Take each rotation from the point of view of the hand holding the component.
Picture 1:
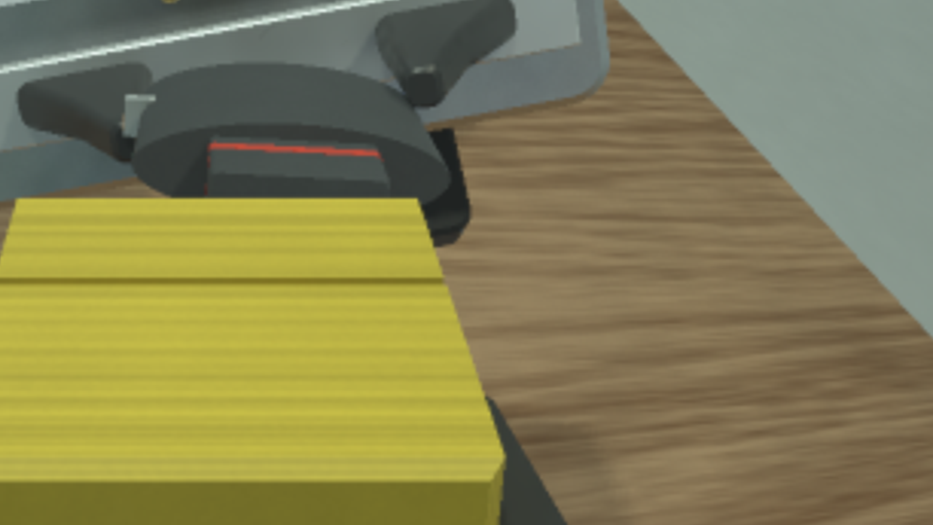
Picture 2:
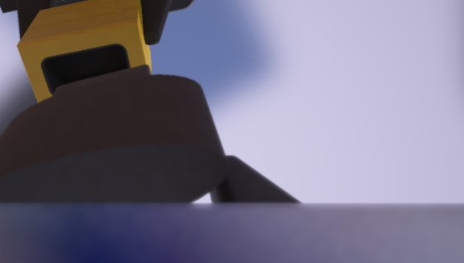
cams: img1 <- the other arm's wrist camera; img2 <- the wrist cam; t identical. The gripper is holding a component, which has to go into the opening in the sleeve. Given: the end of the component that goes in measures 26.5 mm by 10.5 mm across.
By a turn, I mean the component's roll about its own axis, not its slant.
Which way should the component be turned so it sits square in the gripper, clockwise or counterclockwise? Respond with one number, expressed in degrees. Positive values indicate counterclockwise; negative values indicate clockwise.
-14

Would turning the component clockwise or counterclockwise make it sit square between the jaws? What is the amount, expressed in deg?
clockwise, 14 degrees

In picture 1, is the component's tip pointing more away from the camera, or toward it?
toward
